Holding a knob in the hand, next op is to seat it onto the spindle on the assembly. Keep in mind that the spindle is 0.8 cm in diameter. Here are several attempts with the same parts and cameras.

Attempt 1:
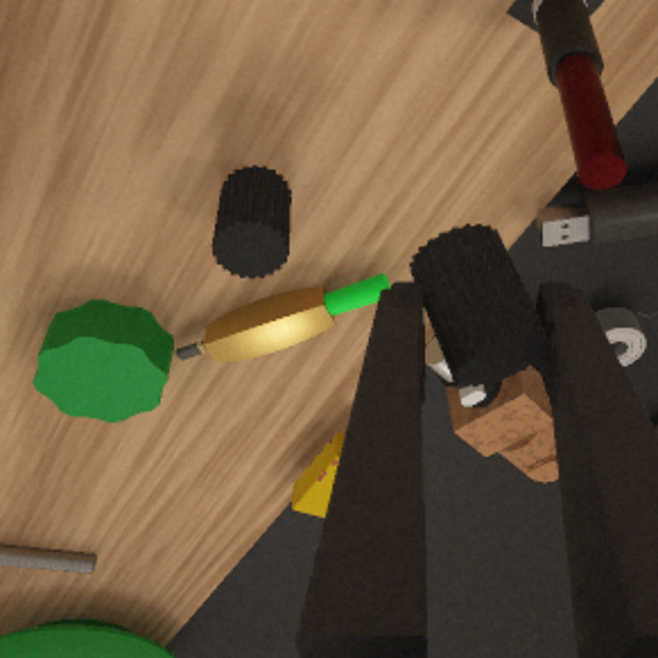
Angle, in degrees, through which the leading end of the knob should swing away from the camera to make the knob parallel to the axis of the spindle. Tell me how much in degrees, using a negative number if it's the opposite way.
13
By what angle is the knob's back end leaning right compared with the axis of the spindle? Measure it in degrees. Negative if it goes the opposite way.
16

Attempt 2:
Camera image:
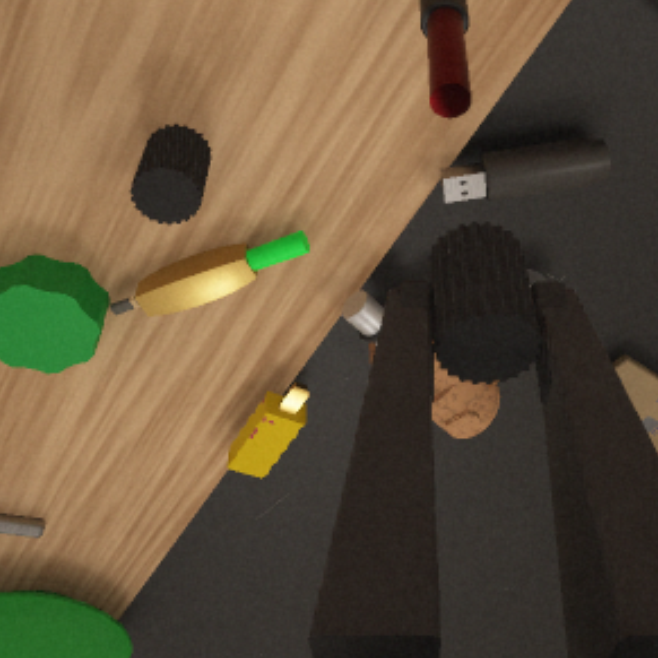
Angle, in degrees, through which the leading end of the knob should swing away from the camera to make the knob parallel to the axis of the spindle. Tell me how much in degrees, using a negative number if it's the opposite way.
-4
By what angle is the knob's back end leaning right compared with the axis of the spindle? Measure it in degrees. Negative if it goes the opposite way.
2

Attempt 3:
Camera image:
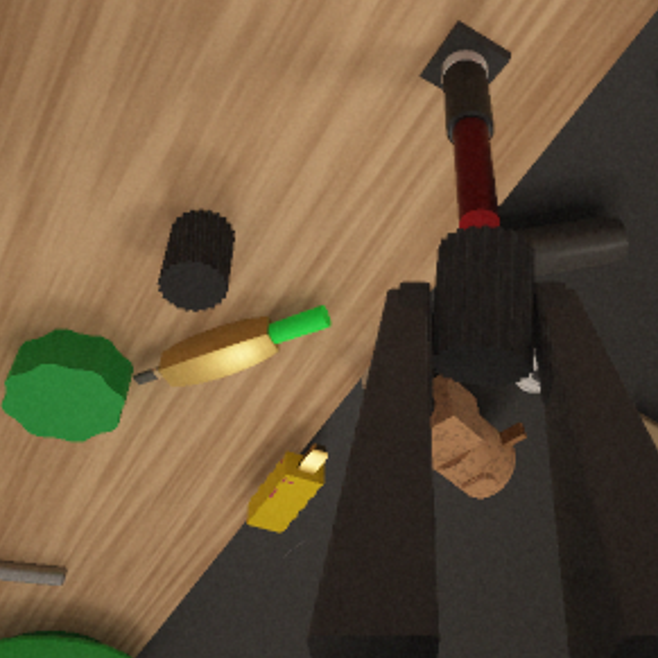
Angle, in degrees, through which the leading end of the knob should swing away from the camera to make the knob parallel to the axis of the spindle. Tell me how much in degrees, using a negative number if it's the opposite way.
12
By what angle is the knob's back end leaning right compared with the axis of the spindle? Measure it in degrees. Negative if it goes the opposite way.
-7

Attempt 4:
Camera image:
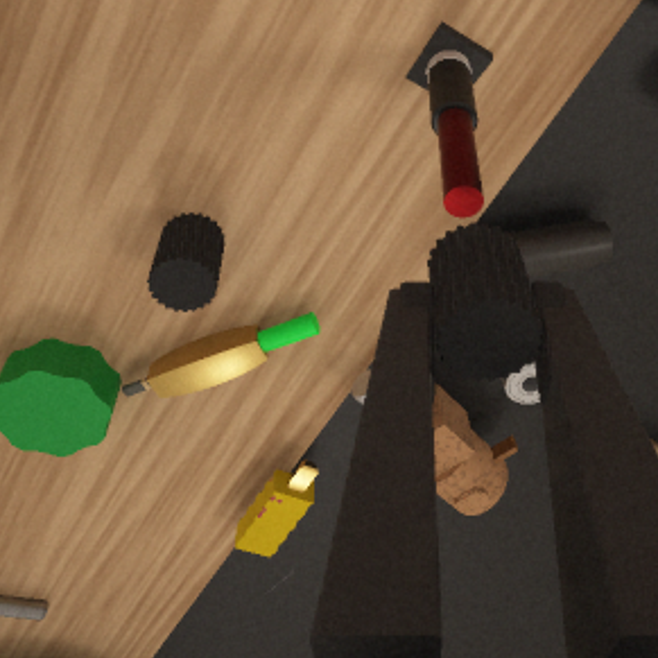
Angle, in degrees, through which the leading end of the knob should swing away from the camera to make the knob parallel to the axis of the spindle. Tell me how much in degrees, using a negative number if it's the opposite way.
-8
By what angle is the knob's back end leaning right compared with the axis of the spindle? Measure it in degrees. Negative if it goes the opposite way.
2

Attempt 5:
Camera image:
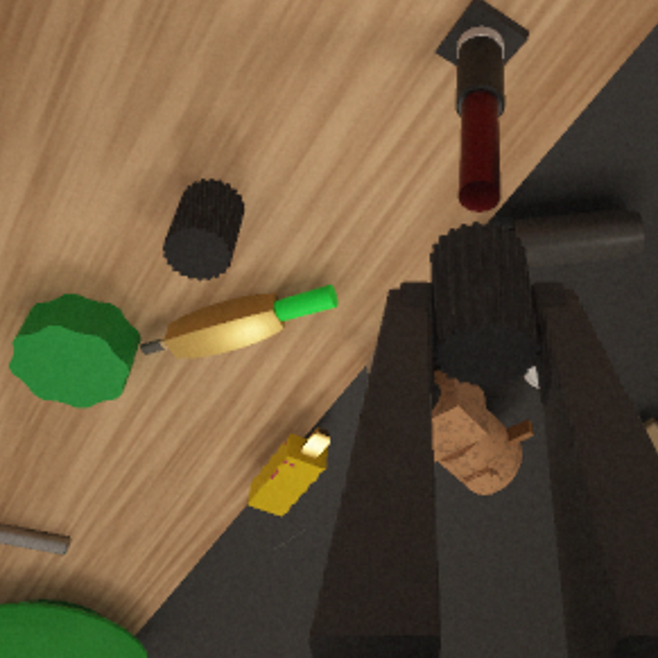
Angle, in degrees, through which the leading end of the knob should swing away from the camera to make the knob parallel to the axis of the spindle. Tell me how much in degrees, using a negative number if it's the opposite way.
1
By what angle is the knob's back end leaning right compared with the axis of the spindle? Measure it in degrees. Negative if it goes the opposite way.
4

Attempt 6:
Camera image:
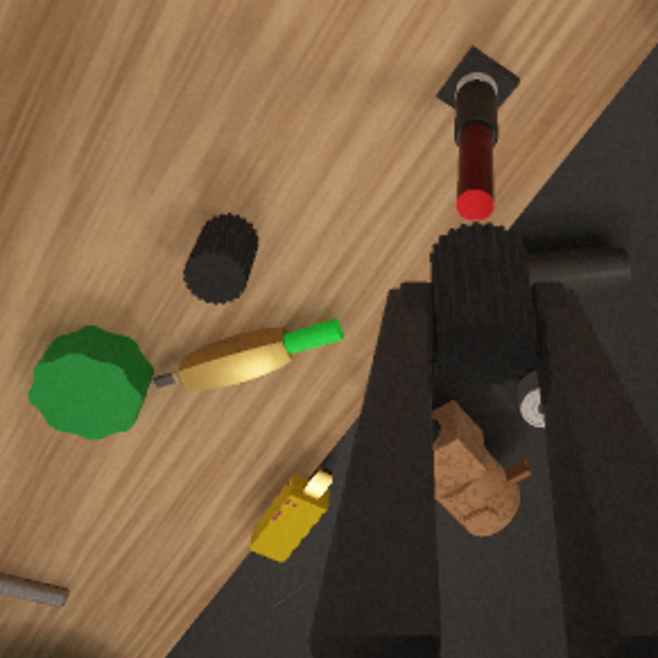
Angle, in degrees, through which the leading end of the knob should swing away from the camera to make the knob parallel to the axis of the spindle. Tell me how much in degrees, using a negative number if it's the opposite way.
9
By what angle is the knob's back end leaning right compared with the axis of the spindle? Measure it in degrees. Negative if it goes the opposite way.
4

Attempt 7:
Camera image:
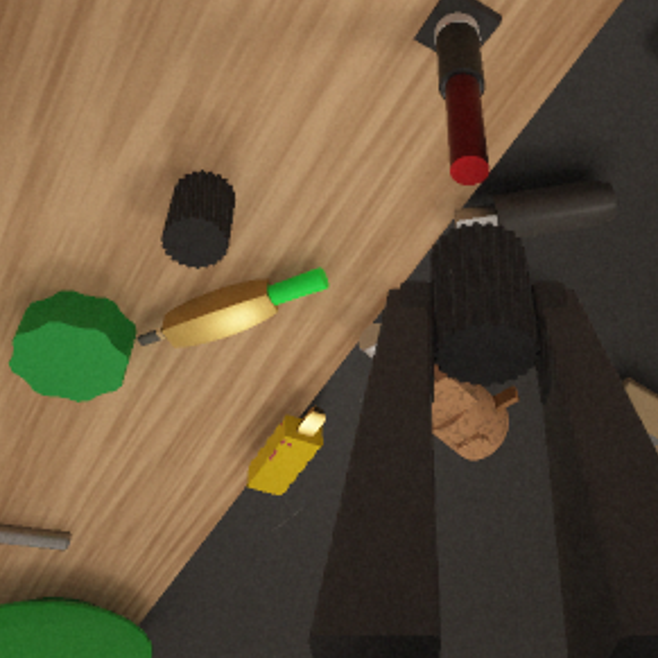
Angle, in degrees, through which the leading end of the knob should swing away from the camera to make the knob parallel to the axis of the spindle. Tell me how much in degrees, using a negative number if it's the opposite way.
0
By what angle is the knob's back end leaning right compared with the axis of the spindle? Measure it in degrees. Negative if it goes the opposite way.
0

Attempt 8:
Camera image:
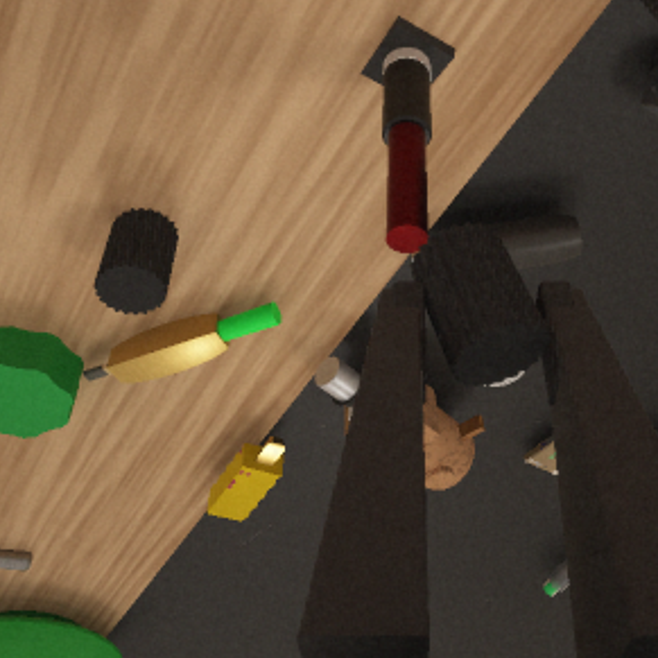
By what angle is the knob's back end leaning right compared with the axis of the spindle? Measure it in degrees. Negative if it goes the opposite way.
17
